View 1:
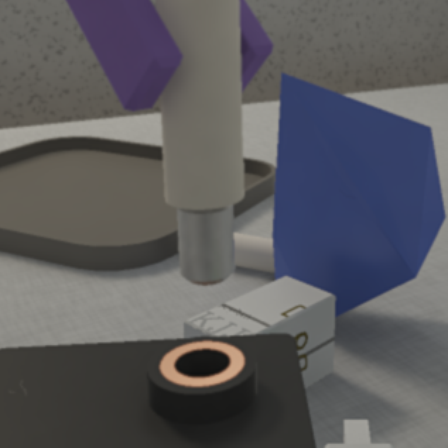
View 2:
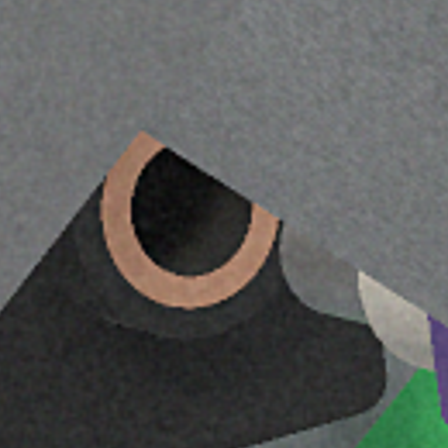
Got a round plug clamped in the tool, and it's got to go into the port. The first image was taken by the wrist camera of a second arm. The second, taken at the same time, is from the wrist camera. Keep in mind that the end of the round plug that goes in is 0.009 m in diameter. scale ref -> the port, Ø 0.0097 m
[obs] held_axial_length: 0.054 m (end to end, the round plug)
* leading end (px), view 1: (207, 277)
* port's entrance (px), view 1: (202, 362)
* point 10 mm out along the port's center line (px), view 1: (201, 309)
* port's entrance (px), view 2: (192, 208)
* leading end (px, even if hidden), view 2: (329, 244)
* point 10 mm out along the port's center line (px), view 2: (264, 221)
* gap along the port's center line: 16.1 mm
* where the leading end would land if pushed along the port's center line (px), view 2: (208, 220)
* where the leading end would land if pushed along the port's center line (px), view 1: (209, 366)
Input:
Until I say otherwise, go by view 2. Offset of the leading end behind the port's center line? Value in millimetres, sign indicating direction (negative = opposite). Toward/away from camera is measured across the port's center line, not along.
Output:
+1.4
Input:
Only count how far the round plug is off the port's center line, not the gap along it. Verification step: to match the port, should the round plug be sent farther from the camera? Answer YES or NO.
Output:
NO
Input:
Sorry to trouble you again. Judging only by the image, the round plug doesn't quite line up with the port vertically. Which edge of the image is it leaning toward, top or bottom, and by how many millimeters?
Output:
Bottom, 0.7 mm
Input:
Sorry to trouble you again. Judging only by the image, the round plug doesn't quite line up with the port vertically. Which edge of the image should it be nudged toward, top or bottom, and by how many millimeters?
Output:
Top, 0.7 mm
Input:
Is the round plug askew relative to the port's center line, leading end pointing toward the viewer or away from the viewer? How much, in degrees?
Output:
away, 1 deg
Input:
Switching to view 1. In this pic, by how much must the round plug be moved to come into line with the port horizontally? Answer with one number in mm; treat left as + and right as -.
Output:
+1.1 mm
